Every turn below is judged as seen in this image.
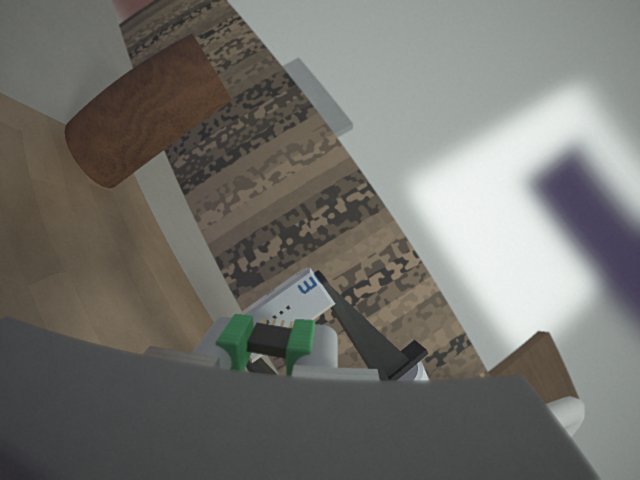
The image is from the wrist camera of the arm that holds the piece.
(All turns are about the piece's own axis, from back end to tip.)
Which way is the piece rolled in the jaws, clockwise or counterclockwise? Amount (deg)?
Clockwise, 6 degrees
